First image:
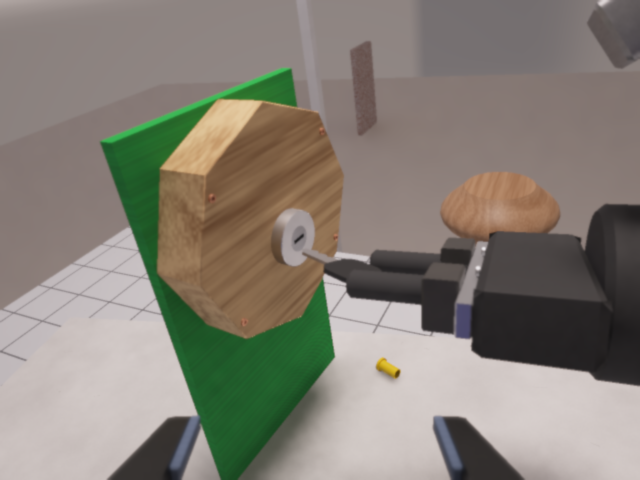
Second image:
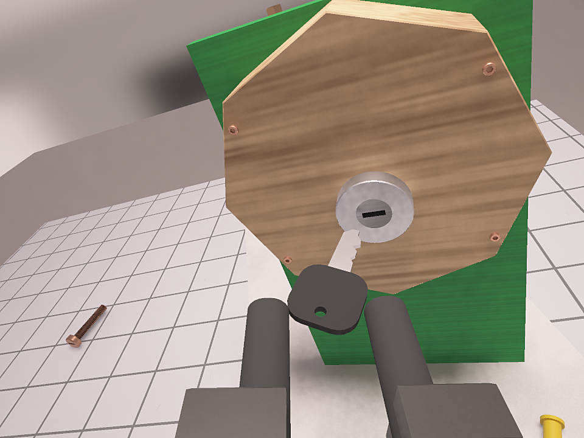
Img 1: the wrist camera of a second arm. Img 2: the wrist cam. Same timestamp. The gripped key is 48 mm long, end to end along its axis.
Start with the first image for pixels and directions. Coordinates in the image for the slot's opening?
[299, 238]
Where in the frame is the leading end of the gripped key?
[304, 250]
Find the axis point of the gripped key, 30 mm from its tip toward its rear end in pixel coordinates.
[344, 267]
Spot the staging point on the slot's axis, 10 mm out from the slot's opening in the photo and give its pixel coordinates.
[313, 241]
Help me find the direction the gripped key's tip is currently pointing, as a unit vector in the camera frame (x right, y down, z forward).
[-0.70, -0.28, 0.66]
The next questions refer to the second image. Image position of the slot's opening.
[373, 214]
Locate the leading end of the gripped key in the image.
[356, 231]
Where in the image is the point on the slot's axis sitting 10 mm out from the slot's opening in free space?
[373, 228]
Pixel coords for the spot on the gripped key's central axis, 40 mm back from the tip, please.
[323, 307]
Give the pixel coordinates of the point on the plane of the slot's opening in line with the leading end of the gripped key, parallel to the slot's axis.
[357, 219]
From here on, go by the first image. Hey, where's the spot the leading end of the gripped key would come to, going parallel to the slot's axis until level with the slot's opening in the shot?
[292, 247]
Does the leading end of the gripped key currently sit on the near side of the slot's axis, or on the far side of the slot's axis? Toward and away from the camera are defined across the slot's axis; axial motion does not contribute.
Near side
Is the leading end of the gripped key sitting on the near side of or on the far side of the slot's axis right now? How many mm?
Near side, 4.9 mm
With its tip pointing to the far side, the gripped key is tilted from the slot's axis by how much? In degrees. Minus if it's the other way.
10
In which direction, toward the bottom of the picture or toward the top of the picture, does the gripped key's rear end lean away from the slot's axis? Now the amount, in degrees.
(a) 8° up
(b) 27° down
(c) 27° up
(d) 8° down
d
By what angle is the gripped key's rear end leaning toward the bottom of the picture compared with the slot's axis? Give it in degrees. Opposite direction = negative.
8
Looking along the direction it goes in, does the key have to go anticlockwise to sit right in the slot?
Yes
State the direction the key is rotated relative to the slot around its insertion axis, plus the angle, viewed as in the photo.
clockwise, 17°
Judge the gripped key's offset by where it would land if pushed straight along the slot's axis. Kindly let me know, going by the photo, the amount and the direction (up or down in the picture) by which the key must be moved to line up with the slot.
Up, 5.6 mm
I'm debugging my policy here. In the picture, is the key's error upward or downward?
Downward
